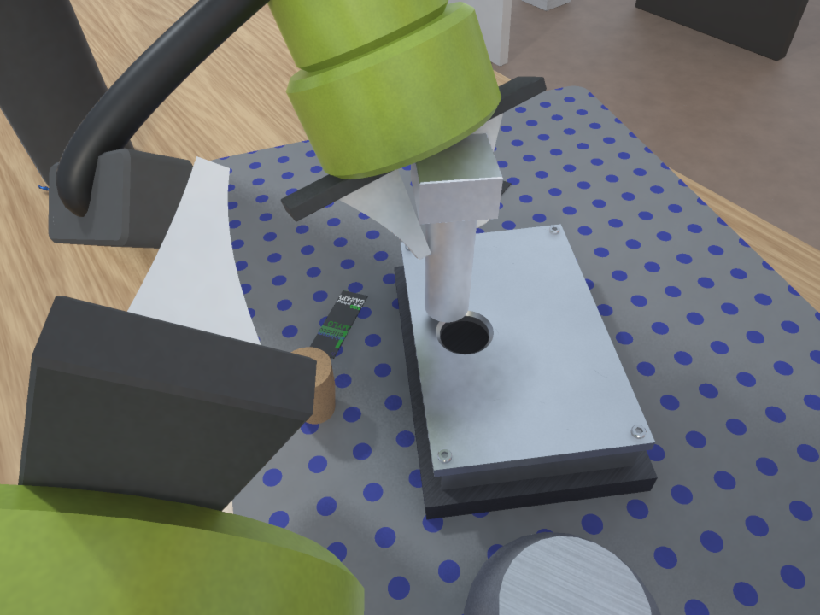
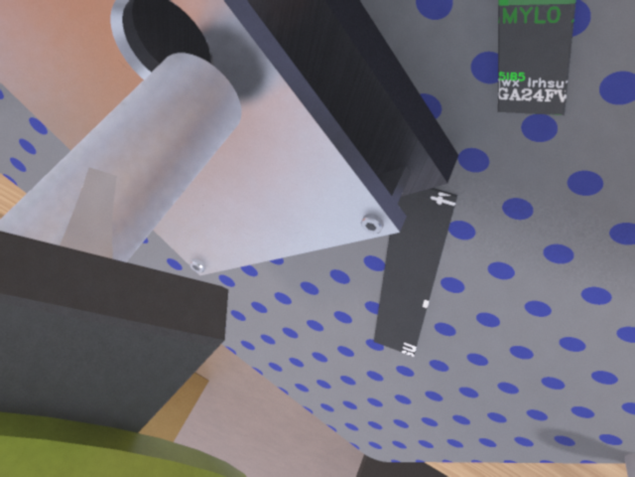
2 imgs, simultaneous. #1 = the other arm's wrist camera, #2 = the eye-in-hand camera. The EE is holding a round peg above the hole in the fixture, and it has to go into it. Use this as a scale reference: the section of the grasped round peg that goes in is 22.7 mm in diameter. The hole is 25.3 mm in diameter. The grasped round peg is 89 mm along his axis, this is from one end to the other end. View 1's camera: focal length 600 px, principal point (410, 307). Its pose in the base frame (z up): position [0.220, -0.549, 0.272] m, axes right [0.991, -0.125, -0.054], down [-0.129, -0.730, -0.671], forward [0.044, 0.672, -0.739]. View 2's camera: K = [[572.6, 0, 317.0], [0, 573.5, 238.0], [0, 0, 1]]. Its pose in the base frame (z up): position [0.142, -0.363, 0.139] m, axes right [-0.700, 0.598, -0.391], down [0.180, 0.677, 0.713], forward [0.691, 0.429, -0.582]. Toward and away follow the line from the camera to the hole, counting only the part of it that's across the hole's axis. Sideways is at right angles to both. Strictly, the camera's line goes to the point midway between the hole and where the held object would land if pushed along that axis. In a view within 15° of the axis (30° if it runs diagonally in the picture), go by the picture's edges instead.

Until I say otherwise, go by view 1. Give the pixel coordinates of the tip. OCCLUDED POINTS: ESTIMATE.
(446, 305)

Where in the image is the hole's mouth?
(464, 331)

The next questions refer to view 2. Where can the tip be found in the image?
(200, 95)

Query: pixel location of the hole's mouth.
(162, 47)

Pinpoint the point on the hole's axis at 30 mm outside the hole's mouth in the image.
(86, 119)

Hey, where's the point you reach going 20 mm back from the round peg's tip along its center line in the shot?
(152, 147)

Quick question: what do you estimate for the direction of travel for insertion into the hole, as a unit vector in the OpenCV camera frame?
[0.39, -0.71, 0.58]

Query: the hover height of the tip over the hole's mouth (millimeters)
6.7

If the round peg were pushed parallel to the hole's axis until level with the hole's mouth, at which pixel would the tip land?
(214, 79)

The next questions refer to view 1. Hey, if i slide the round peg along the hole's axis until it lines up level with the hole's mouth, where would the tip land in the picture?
(446, 314)

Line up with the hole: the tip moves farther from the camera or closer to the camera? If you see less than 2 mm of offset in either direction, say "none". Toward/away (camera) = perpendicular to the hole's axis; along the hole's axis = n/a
Closer

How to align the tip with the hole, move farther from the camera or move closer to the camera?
Closer

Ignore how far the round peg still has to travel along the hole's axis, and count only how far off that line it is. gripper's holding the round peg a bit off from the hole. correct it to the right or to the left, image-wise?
to the right

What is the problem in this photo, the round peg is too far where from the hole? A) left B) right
A

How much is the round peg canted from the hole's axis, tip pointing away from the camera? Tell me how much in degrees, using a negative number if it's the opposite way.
-0.6

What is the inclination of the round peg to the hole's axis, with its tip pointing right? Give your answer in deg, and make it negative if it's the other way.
-2.8

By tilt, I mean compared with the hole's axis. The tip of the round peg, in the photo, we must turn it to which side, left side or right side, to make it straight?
right

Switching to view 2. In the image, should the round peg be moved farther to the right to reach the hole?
No

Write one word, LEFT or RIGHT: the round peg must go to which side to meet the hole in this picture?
LEFT
